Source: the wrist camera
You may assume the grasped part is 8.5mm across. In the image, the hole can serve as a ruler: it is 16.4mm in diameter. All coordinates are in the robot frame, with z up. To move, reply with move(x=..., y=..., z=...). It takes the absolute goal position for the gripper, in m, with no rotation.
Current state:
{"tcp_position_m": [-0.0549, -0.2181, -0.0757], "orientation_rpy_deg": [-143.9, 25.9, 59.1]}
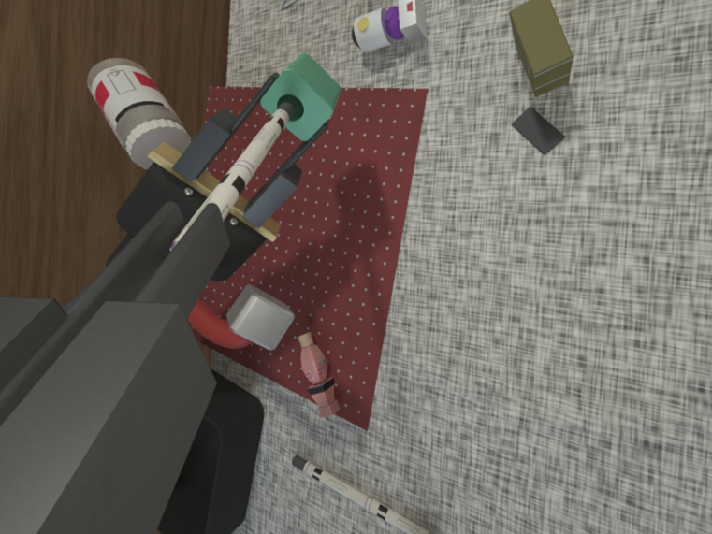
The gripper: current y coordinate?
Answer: -0.2181
